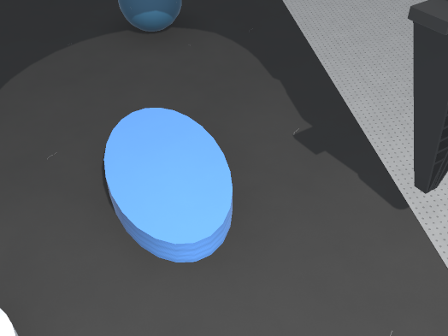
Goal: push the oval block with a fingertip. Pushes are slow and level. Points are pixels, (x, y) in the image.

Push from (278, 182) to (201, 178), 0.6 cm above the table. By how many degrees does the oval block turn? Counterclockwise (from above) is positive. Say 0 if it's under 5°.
0
